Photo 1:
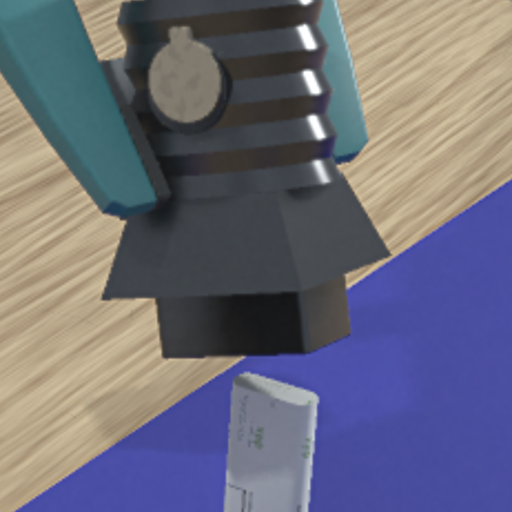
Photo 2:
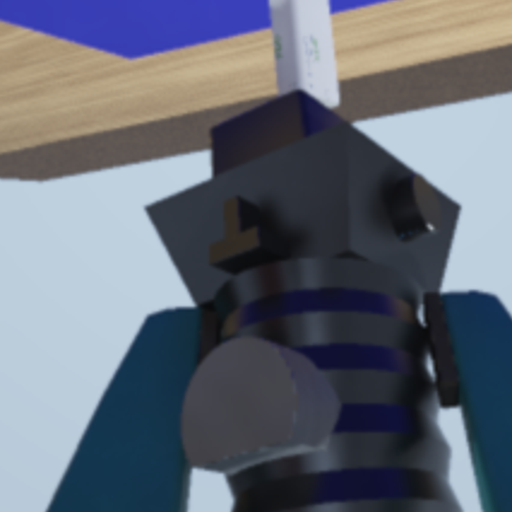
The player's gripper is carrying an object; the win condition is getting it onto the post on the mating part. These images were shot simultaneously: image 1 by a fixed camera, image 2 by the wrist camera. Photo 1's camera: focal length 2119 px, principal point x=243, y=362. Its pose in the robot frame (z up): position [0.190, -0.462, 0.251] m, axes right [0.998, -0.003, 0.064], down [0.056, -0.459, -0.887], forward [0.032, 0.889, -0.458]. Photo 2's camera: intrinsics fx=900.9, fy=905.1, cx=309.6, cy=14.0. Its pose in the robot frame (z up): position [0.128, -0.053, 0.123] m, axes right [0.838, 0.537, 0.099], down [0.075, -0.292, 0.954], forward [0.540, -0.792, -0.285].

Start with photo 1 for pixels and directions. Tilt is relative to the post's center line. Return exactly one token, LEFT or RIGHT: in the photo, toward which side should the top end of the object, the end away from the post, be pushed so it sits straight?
RIGHT
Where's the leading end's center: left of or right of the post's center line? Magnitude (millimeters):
Left, 3.3 mm
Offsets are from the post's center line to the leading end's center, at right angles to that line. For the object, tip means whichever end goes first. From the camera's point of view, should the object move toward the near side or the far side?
Toward the near side.
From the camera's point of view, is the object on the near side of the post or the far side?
The far side.
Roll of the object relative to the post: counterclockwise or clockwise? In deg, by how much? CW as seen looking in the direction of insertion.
Counterclockwise, 2 deg
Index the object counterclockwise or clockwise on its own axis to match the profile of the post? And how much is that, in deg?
Clockwise, 2 deg
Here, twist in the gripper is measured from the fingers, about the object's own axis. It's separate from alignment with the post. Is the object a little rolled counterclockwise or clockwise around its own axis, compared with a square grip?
Counterclockwise
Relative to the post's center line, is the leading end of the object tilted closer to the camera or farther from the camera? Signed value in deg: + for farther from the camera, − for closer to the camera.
-18
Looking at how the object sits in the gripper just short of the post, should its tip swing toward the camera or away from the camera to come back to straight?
Its tip should swing 18° away from the camera.
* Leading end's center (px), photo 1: x=257, y=346
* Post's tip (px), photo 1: x=275, y=389
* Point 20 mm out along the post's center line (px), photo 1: x=284, y=272
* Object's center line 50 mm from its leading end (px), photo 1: x=220, y=22
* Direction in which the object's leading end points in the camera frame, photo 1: [0.11, 0.98, 0.16]
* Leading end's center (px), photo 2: x=301, y=140
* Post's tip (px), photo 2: x=309, y=101
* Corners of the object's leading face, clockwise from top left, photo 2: x=205, y=128, x=300, y=85, x=389, y=151, x=302, y=186
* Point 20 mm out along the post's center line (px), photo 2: x=322, y=232
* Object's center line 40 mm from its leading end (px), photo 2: x=335, y=420
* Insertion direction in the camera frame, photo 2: [-0.10, -0.95, 0.28]
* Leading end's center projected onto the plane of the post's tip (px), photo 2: x=297, y=99
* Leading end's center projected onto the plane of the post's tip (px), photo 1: x=254, y=383
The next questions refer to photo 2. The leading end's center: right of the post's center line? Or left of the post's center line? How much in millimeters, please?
Left, 1.8 mm
